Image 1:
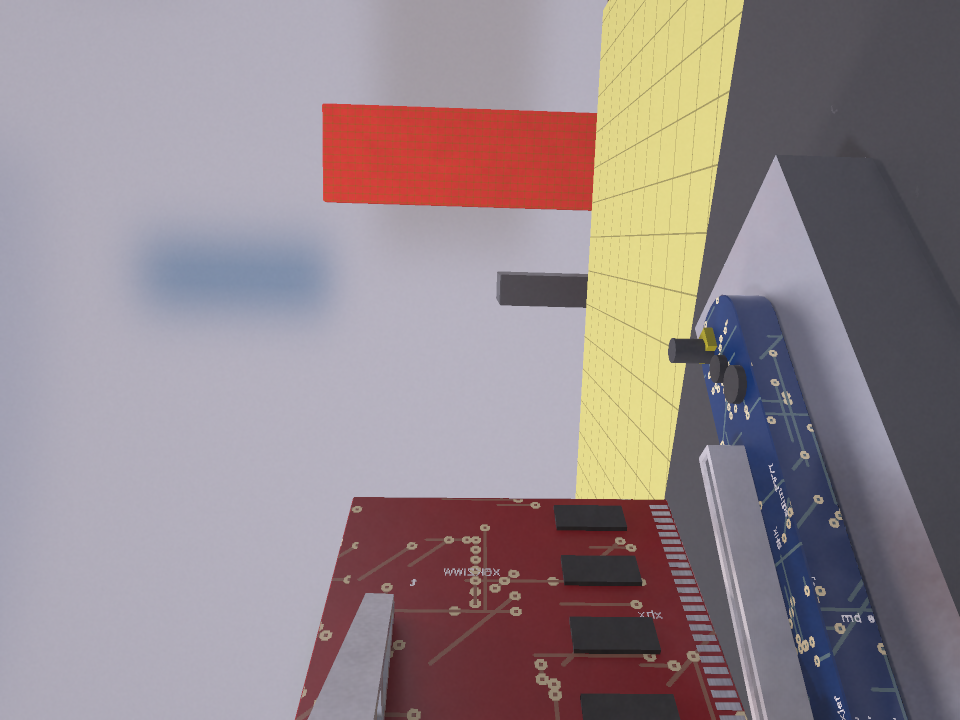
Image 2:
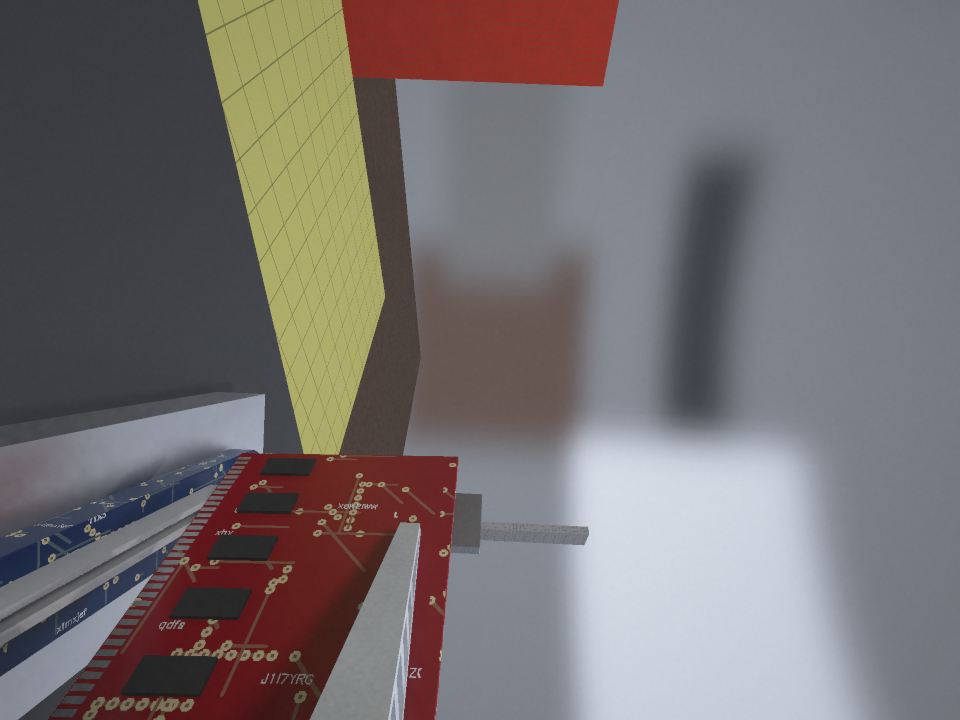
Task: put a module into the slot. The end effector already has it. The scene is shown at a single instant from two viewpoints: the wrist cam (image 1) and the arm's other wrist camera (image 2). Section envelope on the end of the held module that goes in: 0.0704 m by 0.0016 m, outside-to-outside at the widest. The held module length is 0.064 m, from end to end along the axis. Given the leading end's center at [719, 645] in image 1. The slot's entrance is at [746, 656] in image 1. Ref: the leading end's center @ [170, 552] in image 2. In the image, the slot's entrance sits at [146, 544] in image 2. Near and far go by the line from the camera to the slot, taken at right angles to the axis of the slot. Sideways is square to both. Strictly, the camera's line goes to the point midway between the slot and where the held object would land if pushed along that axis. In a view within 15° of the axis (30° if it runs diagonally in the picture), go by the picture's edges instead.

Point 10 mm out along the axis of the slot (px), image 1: [685, 655]
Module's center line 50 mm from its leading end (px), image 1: [405, 643]
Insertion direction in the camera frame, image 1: [1.00, 0.03, 0.03]
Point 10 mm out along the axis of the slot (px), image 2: [190, 546]
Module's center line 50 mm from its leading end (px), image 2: [387, 557]
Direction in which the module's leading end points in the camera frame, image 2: [-1.00, -0.01, 0.01]
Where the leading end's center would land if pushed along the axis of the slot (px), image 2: [149, 551]
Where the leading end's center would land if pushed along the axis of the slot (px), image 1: [749, 646]

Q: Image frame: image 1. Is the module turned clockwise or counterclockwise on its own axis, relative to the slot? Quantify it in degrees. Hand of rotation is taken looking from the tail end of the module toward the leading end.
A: Counterclockwise, 26 degrees

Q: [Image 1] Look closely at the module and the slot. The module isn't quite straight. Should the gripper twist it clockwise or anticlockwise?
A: clockwise

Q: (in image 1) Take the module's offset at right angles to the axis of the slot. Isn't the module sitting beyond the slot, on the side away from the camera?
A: No

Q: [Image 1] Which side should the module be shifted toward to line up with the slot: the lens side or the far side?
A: the far side

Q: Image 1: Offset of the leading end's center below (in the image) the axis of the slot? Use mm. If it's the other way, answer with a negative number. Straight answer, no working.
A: -1.5

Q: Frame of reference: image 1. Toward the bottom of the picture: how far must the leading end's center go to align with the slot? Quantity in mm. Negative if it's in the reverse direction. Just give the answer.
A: 1.5
